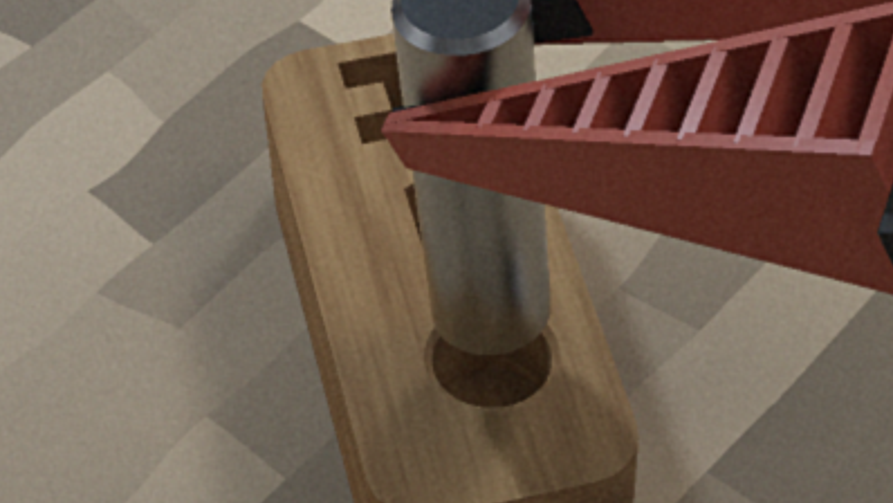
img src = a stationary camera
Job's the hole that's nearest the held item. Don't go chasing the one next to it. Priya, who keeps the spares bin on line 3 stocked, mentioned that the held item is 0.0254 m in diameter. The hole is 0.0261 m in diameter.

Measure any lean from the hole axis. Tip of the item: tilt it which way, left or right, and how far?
3° to the left
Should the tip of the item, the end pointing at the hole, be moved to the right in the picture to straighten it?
No
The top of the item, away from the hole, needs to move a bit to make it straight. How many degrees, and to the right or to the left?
3° to the right
